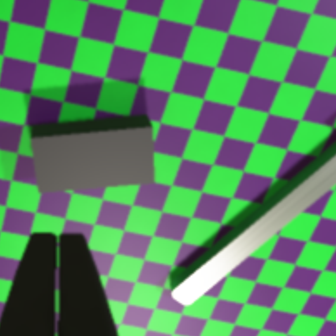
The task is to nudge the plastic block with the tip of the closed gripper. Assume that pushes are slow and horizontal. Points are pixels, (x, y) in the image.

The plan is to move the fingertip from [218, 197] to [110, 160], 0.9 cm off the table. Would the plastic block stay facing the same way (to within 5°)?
Yes.
